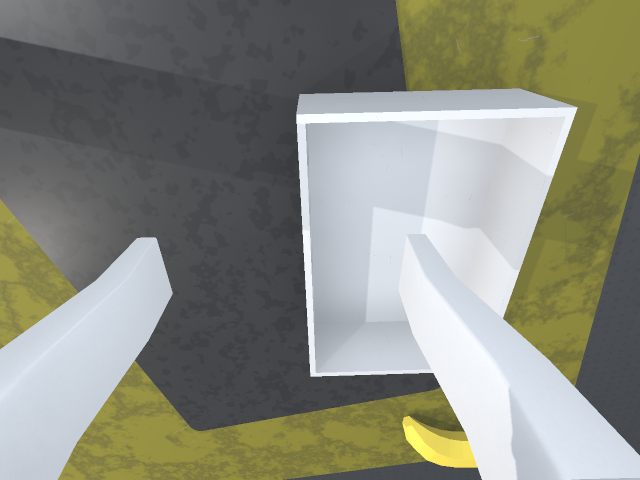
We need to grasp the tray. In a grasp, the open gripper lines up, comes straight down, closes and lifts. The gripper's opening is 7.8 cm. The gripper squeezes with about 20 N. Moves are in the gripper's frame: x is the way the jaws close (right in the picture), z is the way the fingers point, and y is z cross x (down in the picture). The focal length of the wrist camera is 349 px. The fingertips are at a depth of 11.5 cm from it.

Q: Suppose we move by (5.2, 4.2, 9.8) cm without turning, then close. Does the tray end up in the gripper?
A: No.

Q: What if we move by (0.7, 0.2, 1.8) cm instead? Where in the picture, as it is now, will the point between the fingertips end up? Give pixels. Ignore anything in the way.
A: (306, 242)

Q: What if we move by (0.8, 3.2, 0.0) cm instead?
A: (311, 334)

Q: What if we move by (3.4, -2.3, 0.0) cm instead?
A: (393, 202)

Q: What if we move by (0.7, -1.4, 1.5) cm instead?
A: (304, 208)

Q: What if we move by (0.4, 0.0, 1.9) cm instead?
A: (299, 235)

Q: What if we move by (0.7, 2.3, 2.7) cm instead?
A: (307, 272)

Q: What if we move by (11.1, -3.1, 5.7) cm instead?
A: (549, 122)
